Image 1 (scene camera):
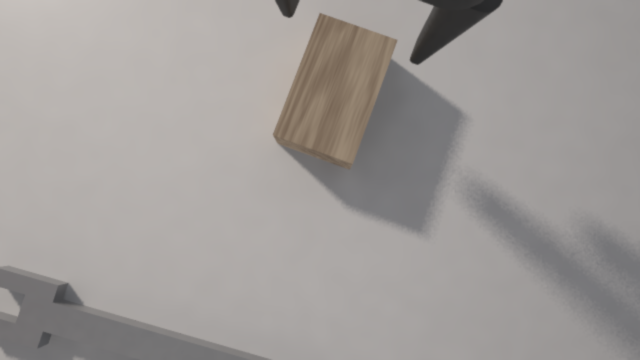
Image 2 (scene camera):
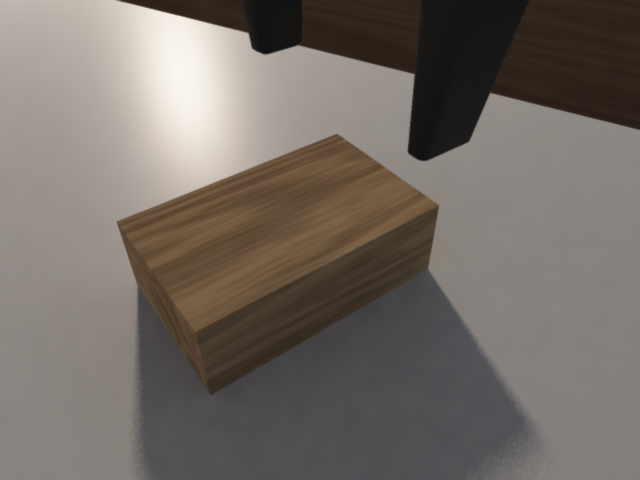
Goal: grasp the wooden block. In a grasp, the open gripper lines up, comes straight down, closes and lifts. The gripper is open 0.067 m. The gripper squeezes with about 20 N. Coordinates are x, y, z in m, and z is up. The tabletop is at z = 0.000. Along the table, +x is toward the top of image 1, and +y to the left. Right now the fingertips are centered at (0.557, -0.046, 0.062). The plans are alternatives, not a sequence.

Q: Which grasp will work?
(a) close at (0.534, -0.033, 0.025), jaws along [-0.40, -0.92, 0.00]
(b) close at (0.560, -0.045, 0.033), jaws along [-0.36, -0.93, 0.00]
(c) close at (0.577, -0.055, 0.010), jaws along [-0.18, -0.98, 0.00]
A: (a)

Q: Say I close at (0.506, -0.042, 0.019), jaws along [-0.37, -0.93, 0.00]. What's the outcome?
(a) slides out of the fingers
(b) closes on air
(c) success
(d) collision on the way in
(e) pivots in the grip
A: d

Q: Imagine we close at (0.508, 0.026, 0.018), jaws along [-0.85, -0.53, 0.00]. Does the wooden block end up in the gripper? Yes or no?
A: No

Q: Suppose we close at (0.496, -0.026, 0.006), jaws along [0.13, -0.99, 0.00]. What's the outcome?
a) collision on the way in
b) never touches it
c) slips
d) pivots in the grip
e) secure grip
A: c

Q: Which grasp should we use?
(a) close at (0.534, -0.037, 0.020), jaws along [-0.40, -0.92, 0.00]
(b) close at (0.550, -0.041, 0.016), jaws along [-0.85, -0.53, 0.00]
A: (a)

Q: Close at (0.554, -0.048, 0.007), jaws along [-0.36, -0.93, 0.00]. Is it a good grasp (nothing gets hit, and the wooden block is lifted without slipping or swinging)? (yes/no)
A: yes

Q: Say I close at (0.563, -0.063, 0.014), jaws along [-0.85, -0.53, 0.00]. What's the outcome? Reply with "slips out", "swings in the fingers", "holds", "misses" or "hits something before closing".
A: slips out

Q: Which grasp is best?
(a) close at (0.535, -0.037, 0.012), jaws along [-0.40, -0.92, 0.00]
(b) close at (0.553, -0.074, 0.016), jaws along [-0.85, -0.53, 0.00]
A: (a)

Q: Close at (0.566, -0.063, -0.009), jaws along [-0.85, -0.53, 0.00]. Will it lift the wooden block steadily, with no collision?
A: No.

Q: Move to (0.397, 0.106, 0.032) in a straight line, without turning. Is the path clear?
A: Yes.
